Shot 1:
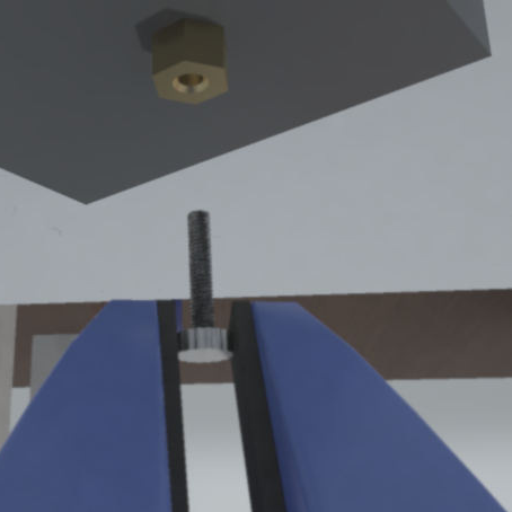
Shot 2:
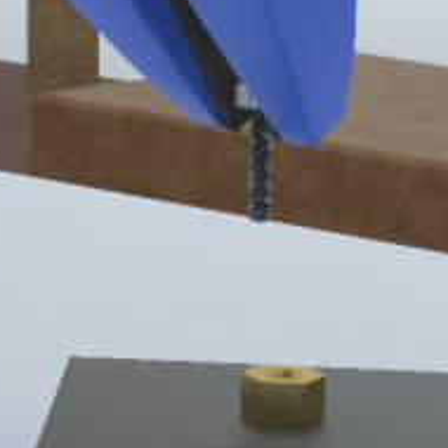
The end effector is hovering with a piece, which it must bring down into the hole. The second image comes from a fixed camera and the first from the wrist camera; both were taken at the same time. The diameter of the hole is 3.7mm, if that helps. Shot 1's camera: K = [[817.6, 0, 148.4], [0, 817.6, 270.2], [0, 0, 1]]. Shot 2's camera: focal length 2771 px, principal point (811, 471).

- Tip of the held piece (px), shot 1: (198, 214)
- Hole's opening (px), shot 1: (190, 83)
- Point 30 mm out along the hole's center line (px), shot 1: (193, 283)
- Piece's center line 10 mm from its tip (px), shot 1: (201, 288)
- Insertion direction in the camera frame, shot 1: [0.00, -0.95, 0.32]
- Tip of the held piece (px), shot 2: (259, 220)
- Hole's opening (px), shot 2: (283, 373)
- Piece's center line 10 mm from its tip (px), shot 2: (260, 148)
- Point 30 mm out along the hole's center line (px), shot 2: (291, 162)
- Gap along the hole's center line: 22.5 mm
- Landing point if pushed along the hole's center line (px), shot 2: (254, 379)
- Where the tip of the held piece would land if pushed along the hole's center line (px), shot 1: (195, 61)

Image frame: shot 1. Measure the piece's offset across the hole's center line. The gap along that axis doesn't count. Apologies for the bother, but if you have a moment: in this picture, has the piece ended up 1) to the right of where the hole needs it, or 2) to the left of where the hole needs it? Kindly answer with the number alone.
1

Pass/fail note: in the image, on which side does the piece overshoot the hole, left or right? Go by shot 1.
Right

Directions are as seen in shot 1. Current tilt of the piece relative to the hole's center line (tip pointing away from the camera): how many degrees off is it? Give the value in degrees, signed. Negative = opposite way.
0.3

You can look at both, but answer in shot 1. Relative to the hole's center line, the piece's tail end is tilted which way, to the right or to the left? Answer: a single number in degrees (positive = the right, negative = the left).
1.0

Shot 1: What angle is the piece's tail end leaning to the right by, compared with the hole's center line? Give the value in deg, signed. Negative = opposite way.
1.0

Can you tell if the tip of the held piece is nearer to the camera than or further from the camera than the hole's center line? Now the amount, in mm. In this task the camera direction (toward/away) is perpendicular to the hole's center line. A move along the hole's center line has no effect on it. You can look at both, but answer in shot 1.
5.4 mm nearer

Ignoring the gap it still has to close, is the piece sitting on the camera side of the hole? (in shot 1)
Yes

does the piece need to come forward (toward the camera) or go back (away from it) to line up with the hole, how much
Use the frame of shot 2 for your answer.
back, 3.8 mm

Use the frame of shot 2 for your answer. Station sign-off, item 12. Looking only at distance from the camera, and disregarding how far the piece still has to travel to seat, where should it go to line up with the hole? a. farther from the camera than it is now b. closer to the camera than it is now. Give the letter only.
a

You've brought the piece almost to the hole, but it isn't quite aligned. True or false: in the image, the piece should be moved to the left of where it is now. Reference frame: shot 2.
False

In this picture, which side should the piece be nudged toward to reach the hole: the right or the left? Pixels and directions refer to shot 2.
It should be nudged toward the right.

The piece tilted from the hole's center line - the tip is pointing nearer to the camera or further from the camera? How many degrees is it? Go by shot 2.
0.4° nearer

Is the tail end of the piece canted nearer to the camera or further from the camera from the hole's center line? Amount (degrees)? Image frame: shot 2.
0.4° further
